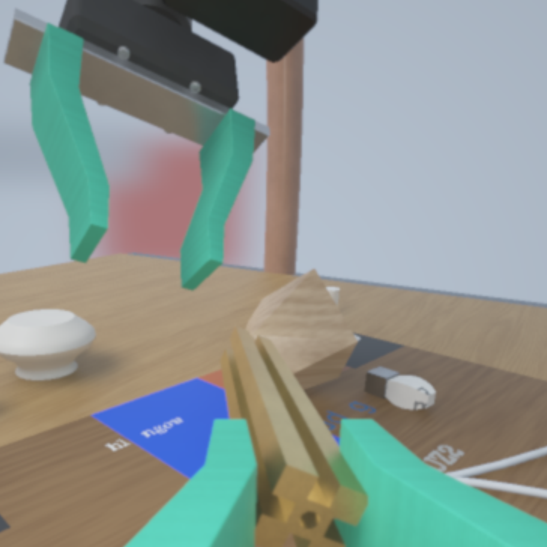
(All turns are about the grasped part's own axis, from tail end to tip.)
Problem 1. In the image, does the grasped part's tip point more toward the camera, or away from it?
Away
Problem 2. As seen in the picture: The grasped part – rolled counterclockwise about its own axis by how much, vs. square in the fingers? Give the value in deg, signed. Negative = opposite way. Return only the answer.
-23
